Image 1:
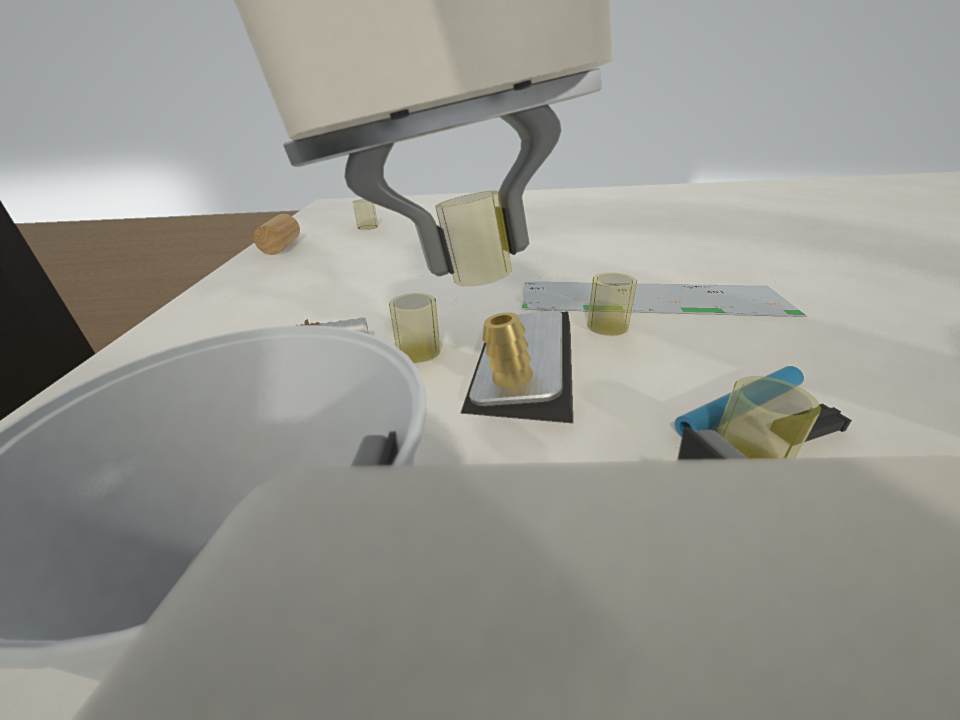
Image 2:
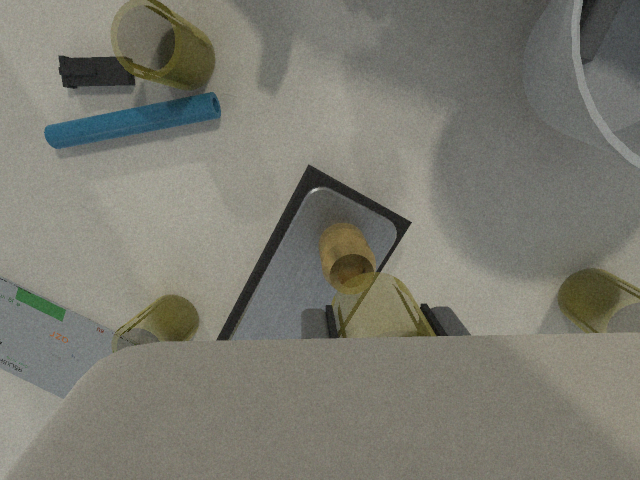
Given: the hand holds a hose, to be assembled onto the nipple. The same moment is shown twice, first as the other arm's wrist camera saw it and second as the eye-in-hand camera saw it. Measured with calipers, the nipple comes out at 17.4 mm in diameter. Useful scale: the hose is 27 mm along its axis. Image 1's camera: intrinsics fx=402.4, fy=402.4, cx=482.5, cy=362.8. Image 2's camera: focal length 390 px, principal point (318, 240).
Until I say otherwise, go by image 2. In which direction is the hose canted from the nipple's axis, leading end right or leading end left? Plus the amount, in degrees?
0°
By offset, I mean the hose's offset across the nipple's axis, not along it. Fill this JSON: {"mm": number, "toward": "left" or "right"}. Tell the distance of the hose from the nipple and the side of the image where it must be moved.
{"mm": 2, "toward": "left"}
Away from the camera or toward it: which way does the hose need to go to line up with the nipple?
toward
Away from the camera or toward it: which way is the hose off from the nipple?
away
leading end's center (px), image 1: (483, 275)
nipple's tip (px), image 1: (500, 319)
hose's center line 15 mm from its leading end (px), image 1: (474, 234)
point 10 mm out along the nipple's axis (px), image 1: (495, 296)
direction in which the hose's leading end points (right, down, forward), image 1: [0.20, 0.85, 0.49]
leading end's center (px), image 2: (371, 309)
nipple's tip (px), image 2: (351, 274)
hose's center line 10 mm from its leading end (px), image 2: (379, 331)
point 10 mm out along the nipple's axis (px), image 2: (356, 289)
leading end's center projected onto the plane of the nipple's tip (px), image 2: (360, 279)
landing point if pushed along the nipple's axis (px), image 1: (493, 320)
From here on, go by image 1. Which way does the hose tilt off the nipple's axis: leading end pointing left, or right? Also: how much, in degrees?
0°
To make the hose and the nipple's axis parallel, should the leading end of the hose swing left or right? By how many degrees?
0°
